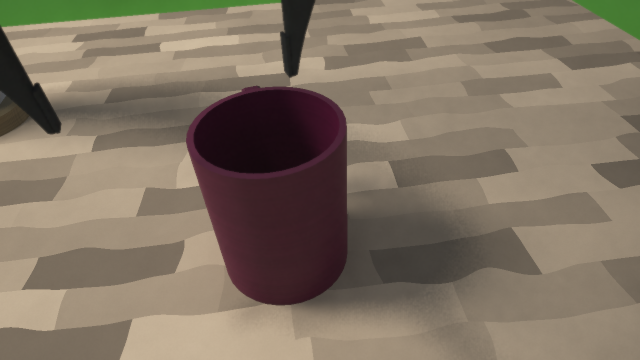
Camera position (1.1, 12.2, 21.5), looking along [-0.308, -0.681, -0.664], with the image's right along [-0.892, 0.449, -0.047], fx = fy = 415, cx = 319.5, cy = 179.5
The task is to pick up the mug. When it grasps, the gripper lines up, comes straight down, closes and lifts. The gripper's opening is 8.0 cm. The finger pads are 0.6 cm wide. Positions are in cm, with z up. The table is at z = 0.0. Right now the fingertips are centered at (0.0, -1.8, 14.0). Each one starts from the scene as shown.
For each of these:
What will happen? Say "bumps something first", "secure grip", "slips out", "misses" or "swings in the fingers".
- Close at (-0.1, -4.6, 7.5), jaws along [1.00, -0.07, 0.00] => secure grip
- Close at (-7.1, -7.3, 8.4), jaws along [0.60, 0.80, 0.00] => secure grip
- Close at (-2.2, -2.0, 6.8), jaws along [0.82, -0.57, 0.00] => slips out
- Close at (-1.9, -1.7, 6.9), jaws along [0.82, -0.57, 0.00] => slips out
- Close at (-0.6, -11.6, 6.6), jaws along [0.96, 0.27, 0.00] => misses
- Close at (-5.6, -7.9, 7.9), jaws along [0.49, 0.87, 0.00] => secure grip
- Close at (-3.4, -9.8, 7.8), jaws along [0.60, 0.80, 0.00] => bumps something first
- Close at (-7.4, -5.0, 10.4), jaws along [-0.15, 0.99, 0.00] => misses
